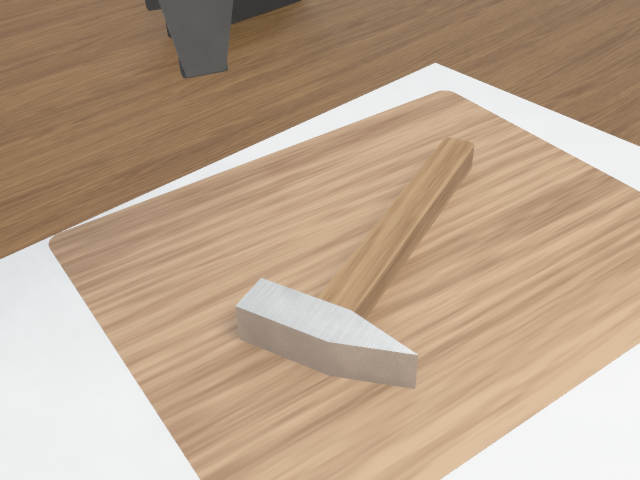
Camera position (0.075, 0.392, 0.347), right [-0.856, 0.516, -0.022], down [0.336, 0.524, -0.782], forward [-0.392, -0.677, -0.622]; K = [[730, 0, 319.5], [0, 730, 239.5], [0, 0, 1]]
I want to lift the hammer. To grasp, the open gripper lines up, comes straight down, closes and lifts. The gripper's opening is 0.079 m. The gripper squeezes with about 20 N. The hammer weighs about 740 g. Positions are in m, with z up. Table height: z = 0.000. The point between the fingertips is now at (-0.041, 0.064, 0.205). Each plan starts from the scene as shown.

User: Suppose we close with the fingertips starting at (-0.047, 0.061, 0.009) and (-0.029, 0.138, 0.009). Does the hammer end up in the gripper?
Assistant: No

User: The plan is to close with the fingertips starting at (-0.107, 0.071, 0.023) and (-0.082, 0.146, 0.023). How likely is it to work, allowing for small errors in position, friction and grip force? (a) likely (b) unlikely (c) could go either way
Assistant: c
